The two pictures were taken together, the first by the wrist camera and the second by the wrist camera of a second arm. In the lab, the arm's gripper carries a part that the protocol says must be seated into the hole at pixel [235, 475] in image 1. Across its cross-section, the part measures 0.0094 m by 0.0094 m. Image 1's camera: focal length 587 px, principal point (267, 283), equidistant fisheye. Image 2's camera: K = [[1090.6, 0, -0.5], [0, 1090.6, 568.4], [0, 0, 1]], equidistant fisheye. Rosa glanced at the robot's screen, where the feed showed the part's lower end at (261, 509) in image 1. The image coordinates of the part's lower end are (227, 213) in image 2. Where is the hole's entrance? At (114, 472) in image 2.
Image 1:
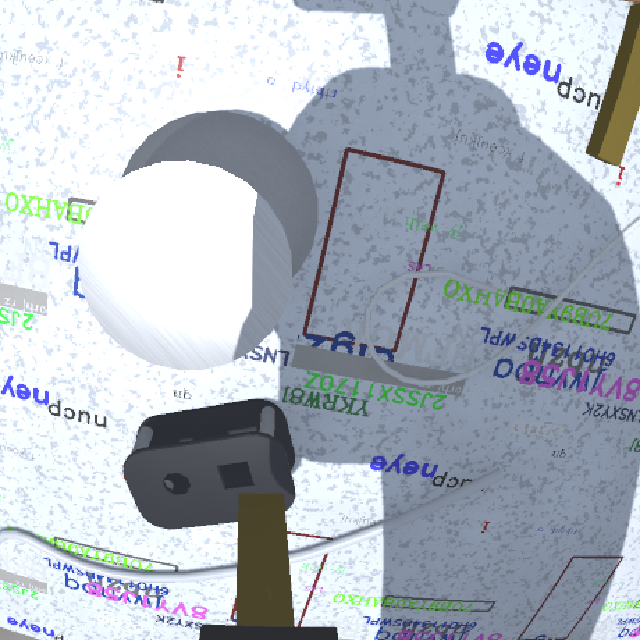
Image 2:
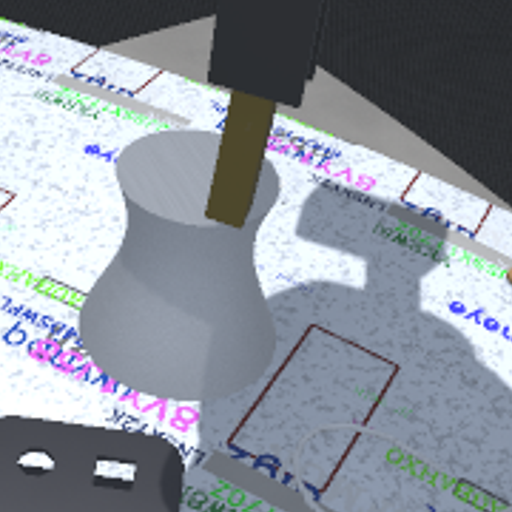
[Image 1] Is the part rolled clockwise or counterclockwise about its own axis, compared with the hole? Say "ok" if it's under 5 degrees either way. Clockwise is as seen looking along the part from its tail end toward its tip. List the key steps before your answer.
Across its tip, its midline runs from (240, 509) to (281, 509)
Matched to the hole, that would run from (241, 512) to (280, 505)
So it's rolled about 14° clockwise
=> Clockwise
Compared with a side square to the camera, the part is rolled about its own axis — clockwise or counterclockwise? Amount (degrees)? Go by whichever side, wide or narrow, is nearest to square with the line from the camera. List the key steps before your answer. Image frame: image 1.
Across its tip, its midline runs from (240, 509) to (281, 509)
Square to the camera, that would run from (240, 509) to (281, 508)
So it's rolled about 2° clockwise
=> Clockwise, 2 degrees
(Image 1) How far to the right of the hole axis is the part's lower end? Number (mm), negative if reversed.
7.5
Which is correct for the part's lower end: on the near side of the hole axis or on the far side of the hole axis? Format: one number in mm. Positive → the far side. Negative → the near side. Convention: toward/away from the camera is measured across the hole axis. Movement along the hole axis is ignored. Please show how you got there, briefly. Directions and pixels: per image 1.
Image 1: tip at (261, 509), hole at (235, 475)
Image 2: tip at (227, 213), hole at (114, 472)
Let g be the gap along the axis, d the offset away from image 1's camera, and s the offset to the right in image 1
s ≈ 7.5 mm
In image 1 it looks 6.6 mm out along the axis: 0.61 g + 0.79 d - 0.02 s = 6.6
In image 2 it looks 66.0 mm out along the axis: 0.62 g - 0.73 d - 0.28 s = 66.0
Solving: g = 62.8 mm, d = -39.9 mm
=> -39.9
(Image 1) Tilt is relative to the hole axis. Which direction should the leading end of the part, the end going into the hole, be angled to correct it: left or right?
right
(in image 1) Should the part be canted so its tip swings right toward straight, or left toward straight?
Right
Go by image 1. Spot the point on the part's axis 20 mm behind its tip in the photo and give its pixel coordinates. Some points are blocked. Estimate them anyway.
(262, 574)
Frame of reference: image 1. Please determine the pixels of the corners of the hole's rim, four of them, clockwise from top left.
(217, 466), (246, 461), (253, 485), (225, 489)
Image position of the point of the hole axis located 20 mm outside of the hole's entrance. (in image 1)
(230, 513)
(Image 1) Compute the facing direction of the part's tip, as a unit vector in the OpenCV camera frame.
[-0.02, -0.30, 0.95]
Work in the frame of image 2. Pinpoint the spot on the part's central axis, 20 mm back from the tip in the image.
(243, 148)
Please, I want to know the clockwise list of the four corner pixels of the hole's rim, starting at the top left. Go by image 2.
(98, 455), (135, 460), (131, 490), (92, 485)
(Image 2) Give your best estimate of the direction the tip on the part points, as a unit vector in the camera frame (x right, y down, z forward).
[-0.04, 0.54, 0.84]
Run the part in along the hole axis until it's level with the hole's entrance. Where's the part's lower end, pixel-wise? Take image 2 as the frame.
(198, 387)
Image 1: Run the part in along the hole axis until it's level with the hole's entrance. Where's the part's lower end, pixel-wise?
(269, 376)
